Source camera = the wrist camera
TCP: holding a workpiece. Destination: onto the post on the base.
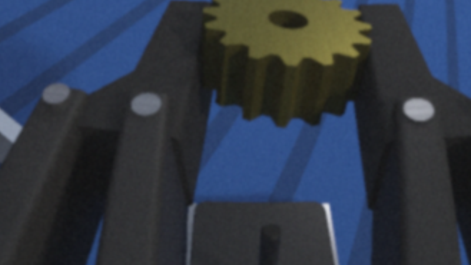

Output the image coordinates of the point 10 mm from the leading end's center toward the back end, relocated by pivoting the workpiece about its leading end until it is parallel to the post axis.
(282, 35)

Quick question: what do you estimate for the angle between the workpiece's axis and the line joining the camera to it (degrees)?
56°

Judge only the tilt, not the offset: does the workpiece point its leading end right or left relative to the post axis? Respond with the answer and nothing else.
Left

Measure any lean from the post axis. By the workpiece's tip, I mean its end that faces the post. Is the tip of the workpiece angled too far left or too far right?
Too far left

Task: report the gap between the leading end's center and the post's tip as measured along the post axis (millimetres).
59 mm

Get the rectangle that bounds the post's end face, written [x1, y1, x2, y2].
[263, 224, 278, 236]

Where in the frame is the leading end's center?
(279, 76)

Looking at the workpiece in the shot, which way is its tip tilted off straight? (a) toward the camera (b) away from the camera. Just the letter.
a

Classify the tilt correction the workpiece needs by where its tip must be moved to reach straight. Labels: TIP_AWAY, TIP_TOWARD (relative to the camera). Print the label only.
TIP_AWAY

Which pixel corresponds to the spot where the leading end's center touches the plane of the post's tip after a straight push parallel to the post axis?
(266, 235)

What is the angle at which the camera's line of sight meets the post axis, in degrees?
32°

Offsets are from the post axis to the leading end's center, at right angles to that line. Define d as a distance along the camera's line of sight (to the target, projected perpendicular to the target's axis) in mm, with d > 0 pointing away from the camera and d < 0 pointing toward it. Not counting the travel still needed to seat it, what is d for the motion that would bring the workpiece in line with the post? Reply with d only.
2

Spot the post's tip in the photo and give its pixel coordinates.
(271, 230)
